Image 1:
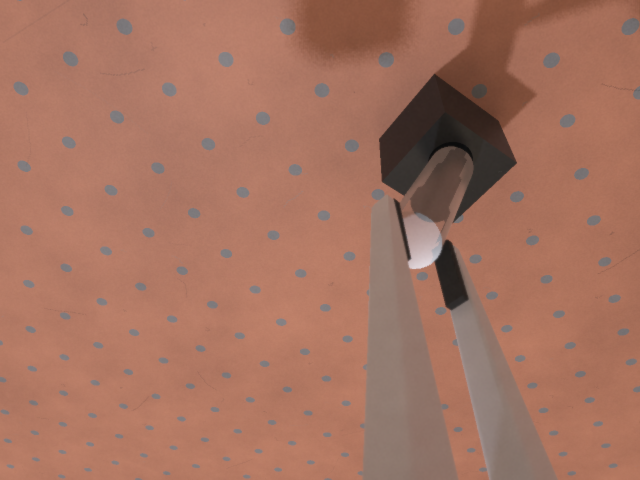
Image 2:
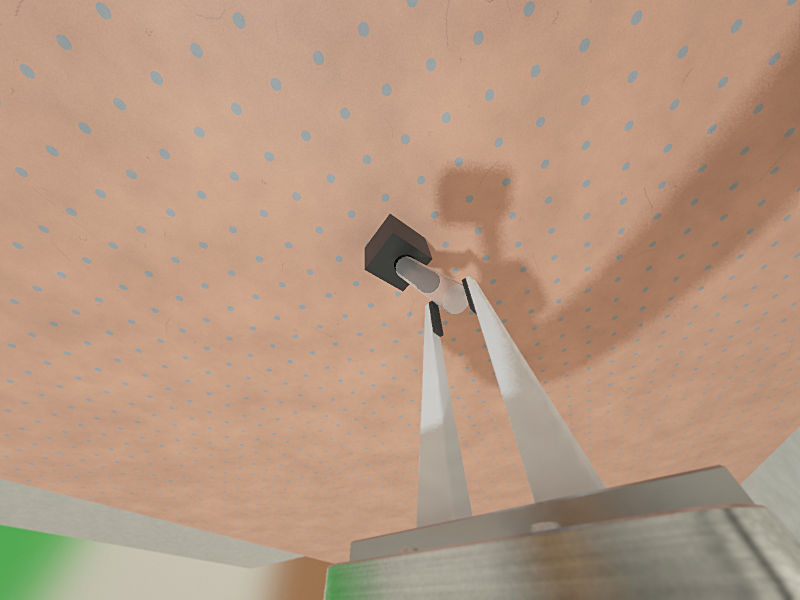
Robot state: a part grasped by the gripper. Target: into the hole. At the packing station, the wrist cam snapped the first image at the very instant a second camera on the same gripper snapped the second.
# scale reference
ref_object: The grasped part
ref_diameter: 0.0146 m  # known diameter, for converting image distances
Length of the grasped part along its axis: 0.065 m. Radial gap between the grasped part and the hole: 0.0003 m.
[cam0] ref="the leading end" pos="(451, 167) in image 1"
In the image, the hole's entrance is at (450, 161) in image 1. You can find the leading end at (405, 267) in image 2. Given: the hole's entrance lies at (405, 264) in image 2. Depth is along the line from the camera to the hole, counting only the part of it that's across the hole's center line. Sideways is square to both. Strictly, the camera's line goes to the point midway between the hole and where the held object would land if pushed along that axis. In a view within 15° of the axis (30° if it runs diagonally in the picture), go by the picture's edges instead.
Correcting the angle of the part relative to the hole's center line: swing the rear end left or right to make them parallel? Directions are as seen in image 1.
right

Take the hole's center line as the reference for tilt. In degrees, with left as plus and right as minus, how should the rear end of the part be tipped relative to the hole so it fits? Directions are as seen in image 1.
-12°

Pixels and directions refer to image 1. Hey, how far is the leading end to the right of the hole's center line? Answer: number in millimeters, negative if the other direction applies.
-0.1

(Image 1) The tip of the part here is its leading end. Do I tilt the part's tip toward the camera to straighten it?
Yes.
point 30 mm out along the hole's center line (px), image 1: (463, 212)
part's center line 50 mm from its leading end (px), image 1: (423, 218)
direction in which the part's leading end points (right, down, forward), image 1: [0.35, -0.38, 0.85]
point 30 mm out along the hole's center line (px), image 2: (410, 290)
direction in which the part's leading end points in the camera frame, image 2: [-0.34, -0.33, 0.88]
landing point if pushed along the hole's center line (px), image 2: (405, 264)
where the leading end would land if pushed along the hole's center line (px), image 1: (450, 161)
